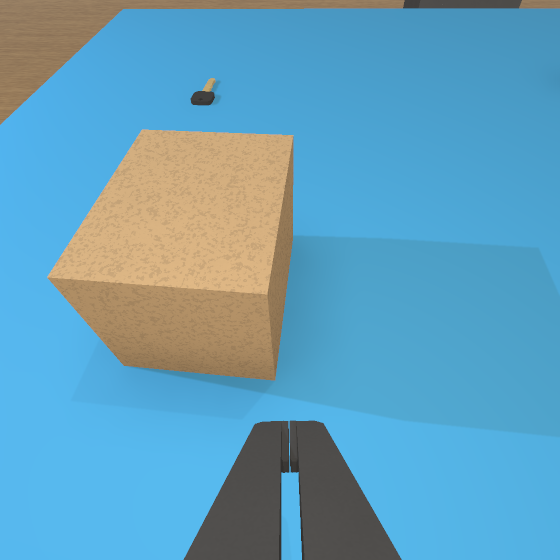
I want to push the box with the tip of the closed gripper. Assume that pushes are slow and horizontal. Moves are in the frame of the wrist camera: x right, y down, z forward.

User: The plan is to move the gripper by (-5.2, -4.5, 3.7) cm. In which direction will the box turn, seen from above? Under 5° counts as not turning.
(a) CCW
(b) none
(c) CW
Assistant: c
